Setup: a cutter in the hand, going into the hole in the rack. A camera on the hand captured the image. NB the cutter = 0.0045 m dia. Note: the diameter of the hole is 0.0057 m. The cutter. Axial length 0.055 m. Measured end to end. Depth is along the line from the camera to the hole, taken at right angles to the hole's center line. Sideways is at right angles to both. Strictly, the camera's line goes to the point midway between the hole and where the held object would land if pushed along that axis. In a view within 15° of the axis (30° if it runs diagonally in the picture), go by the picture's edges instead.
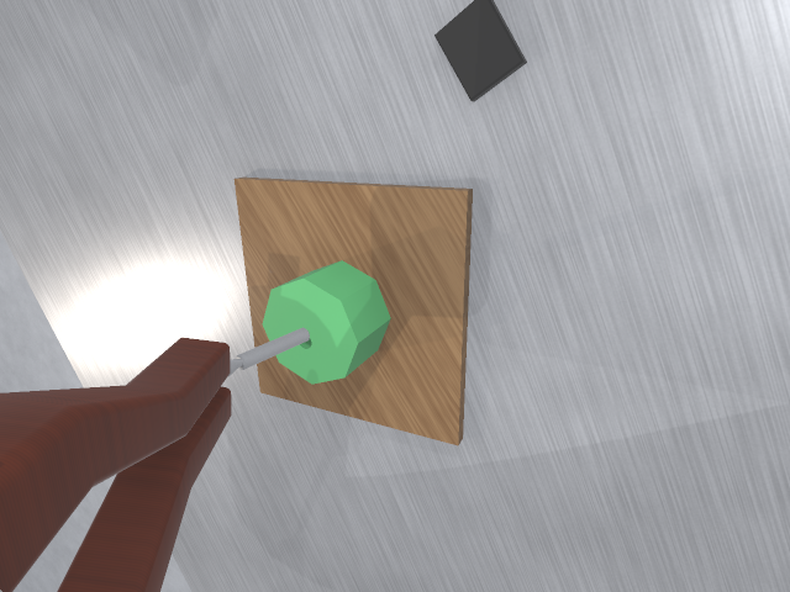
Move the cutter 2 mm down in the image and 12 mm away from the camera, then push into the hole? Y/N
No. Tilt the cutter's tail end 7 degrees down in the image and 10 degrees towards the camera, pivoting on its leading end. Then make that move, and slide it straight in.
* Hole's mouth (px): (304, 341)
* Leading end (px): (305, 333)
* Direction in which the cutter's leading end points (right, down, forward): [0.61, -0.29, 0.74]
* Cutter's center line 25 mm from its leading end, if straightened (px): (251, 367)
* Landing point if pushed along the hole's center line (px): (325, 321)
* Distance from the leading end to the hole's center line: 13 mm
